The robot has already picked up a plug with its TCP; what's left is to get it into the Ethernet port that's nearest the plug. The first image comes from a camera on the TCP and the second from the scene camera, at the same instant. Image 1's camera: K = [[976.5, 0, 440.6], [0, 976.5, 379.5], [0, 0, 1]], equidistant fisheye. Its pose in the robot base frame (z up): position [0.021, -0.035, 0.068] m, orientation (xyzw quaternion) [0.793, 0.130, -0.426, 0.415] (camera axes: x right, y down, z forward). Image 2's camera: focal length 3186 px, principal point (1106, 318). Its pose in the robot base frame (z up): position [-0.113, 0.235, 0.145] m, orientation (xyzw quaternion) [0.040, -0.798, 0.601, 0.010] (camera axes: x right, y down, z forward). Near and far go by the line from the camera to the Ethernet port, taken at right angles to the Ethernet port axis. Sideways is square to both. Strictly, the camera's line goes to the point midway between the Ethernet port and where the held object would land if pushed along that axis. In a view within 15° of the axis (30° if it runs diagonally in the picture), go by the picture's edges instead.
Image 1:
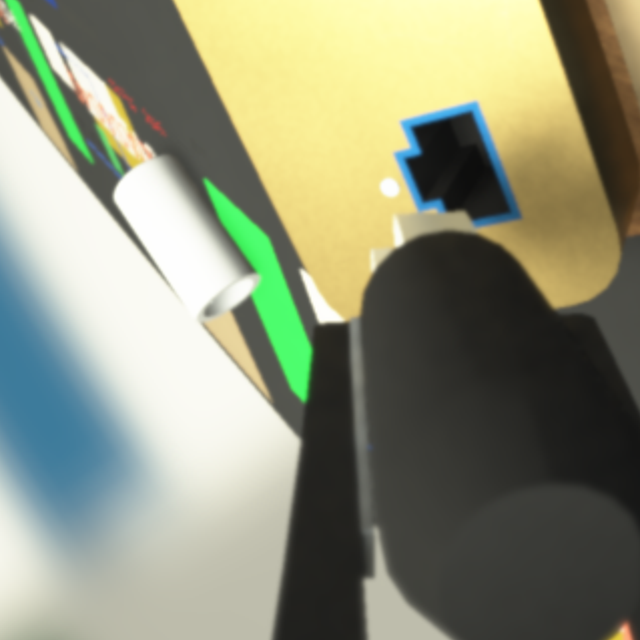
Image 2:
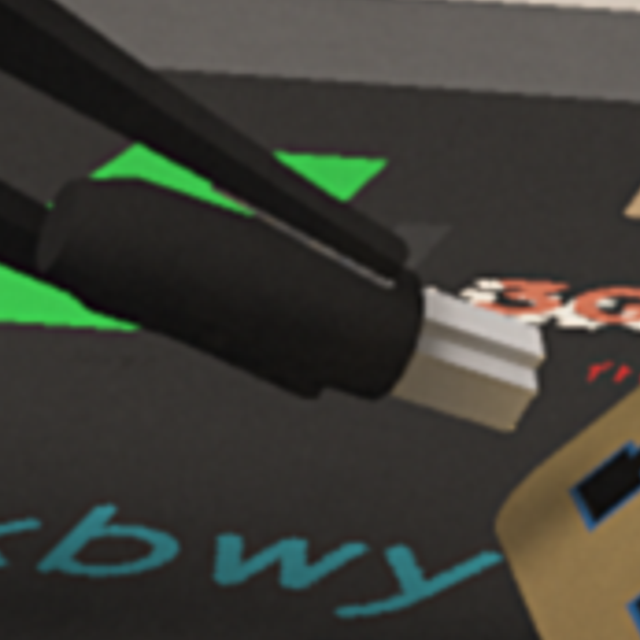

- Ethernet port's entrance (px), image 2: (610, 485)
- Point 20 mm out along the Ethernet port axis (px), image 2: (499, 356)
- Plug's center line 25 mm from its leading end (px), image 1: (463, 364)
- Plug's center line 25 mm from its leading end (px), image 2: (310, 308)
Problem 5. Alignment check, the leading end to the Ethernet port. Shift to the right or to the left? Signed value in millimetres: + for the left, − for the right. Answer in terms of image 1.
+2.6
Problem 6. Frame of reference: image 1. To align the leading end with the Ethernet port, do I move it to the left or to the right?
Left
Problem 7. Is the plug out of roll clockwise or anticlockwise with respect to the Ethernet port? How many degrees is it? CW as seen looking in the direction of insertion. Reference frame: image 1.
20 deg clockwise
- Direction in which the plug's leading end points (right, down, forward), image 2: [0.79, 0.30, 0.53]
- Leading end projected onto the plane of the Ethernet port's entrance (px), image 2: (604, 476)
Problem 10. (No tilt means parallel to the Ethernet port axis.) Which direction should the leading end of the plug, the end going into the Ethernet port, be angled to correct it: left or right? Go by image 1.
right
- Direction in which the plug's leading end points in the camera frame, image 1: [-0.11, -0.37, 0.92]
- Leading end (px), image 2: (518, 377)
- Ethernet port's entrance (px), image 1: (461, 169)
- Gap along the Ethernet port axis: 15.6 mm
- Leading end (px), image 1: (429, 271)
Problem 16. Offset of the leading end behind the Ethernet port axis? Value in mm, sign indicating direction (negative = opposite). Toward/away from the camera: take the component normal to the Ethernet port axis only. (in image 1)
+2.1
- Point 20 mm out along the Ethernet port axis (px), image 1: (399, 266)
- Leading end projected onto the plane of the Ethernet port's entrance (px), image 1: (473, 196)
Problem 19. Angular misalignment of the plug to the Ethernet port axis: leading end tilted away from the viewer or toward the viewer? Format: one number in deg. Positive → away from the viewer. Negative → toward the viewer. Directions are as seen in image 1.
+27
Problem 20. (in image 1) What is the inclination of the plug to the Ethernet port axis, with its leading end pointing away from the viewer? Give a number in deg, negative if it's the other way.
+27
